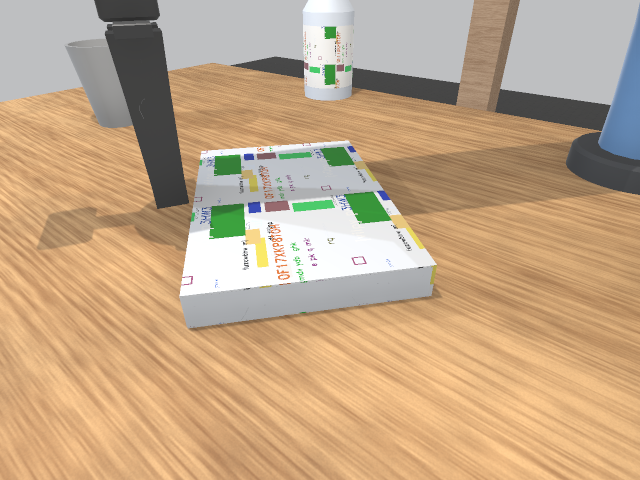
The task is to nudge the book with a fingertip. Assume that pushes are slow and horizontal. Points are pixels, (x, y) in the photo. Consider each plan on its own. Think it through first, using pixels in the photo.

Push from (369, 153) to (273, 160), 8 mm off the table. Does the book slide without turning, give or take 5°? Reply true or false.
Center of mass: (291, 207)
Looking along the push, its line passes 89 mm right of the center of mass.
Pushing on the right turns it counterclockwise.
Answer: false

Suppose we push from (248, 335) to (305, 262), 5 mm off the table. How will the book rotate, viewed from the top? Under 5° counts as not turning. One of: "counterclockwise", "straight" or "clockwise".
Center of mass: (291, 207)
Looking along the push, its line passes 33 mm right of the center of mass.
Pushing on the right turns it counterclockwise.
Answer: counterclockwise

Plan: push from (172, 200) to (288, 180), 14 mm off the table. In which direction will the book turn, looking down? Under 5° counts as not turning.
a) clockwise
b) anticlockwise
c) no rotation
Center of mass: (291, 207)
Looking along the push, its line passes 33 mm left of the center of mass.
Pushing on the left turns it clockwise.
Answer: a

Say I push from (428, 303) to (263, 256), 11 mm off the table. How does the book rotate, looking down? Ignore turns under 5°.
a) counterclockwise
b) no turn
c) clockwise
Center of mass: (291, 207)
Looking along the push, its line passes 57 mm left of the center of mass.
Pushing on the left turns it clockwise.
Answer: c

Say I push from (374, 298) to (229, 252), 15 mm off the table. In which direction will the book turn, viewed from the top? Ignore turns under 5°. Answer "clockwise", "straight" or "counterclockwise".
Center of mass: (291, 207)
Looking along the push, its line passes 66 mm left of the center of mass.
Pushing on the left turns it clockwise.
Answer: clockwise

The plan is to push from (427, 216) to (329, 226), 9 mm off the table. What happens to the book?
Center of mass: (291, 207)
Looking along the push, its line passes 27 mm left of the center of mass.
Pushing on the left turns it clockwise.
Answer: It slides, and turns clockwise by about 15° (seen from above).
